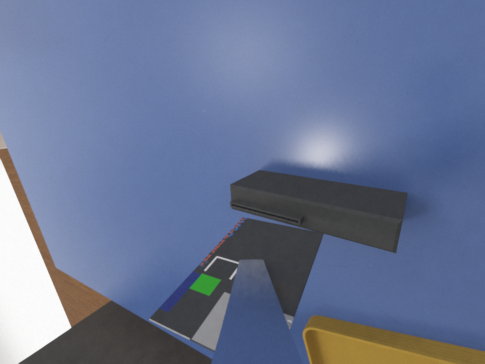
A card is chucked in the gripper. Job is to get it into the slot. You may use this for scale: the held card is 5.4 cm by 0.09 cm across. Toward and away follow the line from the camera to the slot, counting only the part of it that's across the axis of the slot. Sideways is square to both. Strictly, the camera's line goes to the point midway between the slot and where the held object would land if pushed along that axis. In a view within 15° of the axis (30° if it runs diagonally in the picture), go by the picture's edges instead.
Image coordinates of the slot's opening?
(262, 212)
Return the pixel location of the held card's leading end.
(280, 225)
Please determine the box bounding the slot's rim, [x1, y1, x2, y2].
[232, 204, 296, 222]
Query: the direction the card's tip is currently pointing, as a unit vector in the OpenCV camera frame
[0.45, -0.39, 0.80]
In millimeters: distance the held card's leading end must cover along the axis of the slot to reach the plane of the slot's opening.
10 mm
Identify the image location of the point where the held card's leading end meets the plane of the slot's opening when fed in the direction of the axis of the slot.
(287, 218)
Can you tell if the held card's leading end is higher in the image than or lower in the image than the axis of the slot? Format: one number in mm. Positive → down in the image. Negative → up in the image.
14
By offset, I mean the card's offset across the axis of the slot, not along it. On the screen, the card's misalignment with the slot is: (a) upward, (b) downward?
(b) downward
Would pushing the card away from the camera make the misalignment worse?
No
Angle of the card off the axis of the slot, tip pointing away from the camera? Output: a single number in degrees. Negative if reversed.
2
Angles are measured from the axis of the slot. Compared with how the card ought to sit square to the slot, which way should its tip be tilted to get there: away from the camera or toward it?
Toward it
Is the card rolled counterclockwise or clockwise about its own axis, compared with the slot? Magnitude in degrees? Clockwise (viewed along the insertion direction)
0°
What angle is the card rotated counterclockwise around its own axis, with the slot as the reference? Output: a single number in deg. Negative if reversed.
0
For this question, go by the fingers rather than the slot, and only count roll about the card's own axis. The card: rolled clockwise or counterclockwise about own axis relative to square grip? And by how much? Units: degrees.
counterclockwise, 1°
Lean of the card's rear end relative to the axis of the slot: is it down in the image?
yes
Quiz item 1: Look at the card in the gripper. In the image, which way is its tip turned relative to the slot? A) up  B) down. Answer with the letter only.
A
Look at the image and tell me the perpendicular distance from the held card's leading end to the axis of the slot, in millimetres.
19 mm
